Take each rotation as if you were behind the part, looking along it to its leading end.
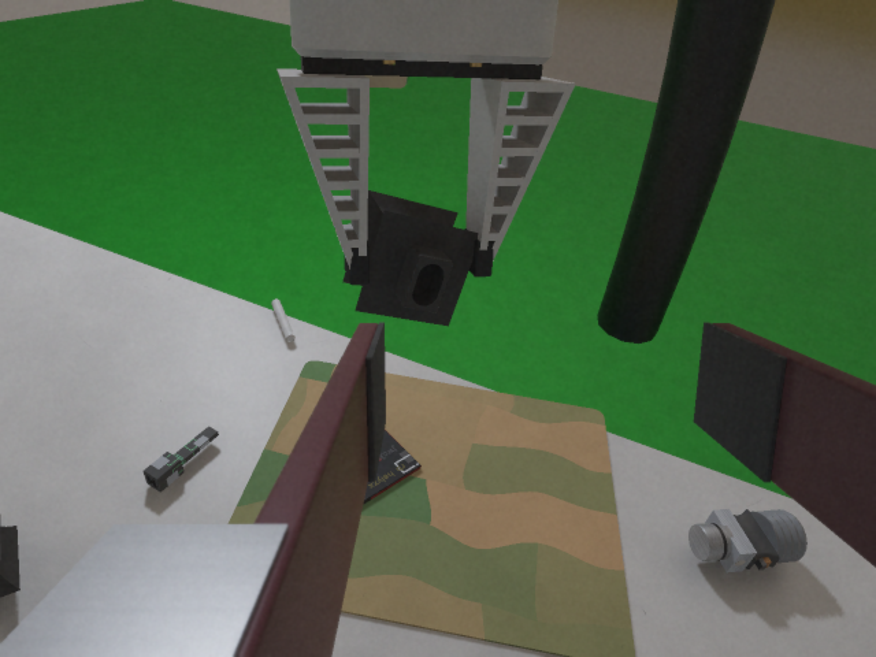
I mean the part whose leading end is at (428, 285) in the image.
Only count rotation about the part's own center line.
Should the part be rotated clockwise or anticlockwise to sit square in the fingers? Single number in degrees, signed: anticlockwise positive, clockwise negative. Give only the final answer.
-16
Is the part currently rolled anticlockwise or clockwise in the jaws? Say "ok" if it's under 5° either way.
anticlockwise
